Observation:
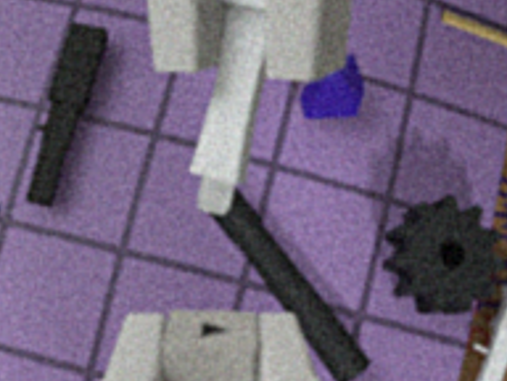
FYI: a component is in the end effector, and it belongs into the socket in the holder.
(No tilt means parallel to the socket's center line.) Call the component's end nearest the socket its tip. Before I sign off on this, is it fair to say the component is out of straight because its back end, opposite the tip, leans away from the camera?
Yes
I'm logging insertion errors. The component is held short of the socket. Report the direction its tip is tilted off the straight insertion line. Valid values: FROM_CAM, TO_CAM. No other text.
TO_CAM
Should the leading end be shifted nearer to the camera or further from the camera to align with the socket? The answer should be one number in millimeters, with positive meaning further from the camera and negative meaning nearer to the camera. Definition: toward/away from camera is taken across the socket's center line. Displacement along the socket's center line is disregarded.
1
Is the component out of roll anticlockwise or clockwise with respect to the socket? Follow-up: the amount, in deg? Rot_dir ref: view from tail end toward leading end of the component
Hard to tell from this view: somewhere between 48 deg clockwise and 10 deg clockwise. A closer look or another angle would help.
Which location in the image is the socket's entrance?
[211, 329]
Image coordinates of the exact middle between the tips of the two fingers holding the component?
[252, 66]
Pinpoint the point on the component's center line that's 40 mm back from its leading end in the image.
[256, 12]
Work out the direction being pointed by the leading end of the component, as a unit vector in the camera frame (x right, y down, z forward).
[-0.22, 0.92, 0.33]
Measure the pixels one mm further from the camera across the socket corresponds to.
2.2
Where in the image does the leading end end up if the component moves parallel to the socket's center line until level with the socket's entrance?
[209, 331]
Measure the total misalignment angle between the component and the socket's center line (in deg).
15 deg
